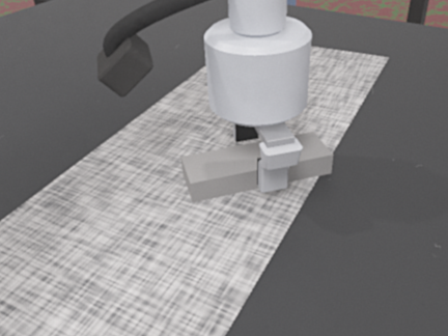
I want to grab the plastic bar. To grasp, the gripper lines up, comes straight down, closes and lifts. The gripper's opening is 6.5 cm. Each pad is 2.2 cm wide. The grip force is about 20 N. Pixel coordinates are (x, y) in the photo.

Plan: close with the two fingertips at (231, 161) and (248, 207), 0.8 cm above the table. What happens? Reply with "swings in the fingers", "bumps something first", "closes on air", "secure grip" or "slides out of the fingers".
bumps something first
